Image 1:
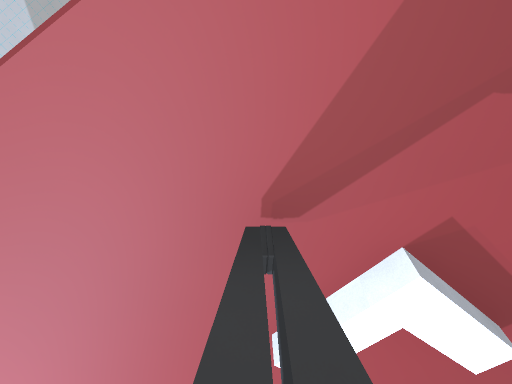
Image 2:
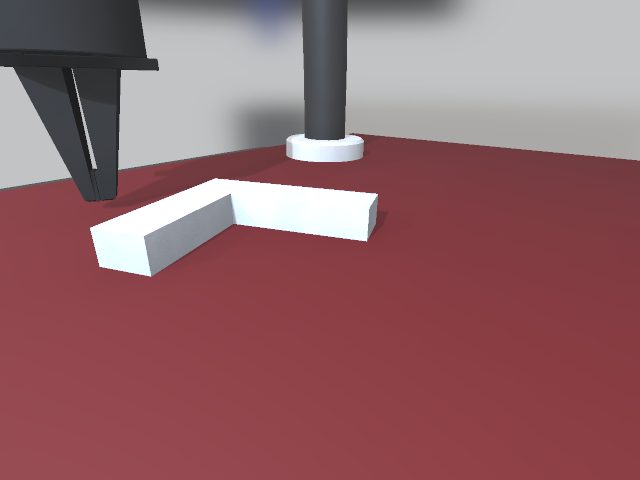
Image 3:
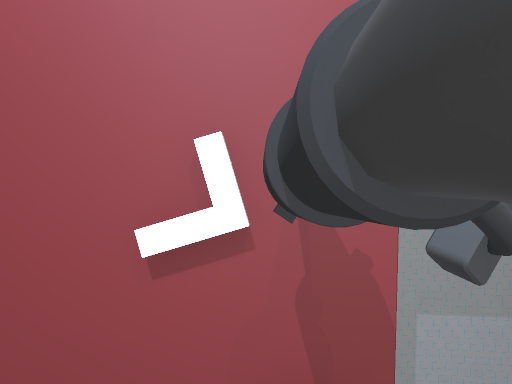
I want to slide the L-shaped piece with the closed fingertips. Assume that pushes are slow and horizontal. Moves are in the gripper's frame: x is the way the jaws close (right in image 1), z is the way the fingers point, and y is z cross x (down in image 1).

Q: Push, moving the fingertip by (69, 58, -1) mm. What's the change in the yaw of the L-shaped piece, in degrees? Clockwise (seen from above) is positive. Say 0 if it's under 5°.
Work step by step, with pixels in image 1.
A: The push goes from (264, 233) to (384, 313).
In image 1, it goes mostly right.
The center of mass is at (399, 323). Projected to the push's height, it's at (397, 319).
The push's line passes through the center of mass.
Pushing right, through the center of mass, slides it with almost no turn.
Answer: 0

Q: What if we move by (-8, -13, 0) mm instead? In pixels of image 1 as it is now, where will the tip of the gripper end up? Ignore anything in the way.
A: (246, 210)

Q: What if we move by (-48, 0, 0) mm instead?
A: (153, 233)

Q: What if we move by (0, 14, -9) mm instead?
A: (264, 271)

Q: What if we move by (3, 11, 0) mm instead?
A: (269, 251)

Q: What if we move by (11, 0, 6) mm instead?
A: (288, 225)
